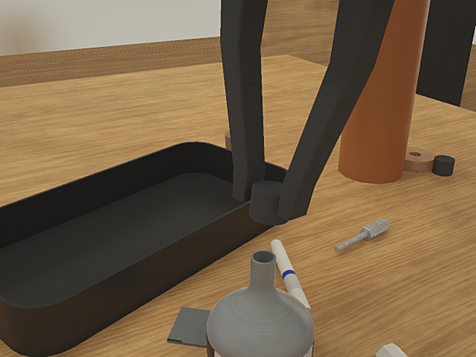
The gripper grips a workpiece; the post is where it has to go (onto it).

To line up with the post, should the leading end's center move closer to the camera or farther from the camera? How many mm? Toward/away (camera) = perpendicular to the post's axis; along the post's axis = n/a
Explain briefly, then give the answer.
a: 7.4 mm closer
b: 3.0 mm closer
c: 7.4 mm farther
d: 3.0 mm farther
Leading end at [269, 217], post at [263, 256]
Gap along the axis ≈ 25.4 mm
Pushed straight on, it lands at [267, 260]
Its miss has a component of 3.2 px closer to the camera
Scale that way ≈ 1.05 px/mm
Offset = 3.2 / 1.05 = 3.0 mm
Answer: d
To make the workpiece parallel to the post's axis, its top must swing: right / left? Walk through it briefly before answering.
Leading end at [269, 217]
10 mm back along its center line: [271, 198]
If it were straight, that would be at [269, 199]
The difference has a component of 1.4 px right
At about 2.03 px/mm, that's 1.4 / 2.03 = 0.7 mm
Its top leans asin(0.7 / 10) = 4° that way, so its leading end points left
Answer: Left
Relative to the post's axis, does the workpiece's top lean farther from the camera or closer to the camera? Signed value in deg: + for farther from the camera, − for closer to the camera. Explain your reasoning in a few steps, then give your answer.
If it were straight, the workpiece would be seen about 62° from end-on
It's seen about 67° from end-on
Its top leans 67 - 62 = 5° farther from the camera, so its leading end points closer to the camera
Answer: 5
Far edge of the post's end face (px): [263, 249]
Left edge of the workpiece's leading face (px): [249, 214]
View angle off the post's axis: 57°
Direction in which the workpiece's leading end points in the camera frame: [-0.09, 0.93, 0.34]
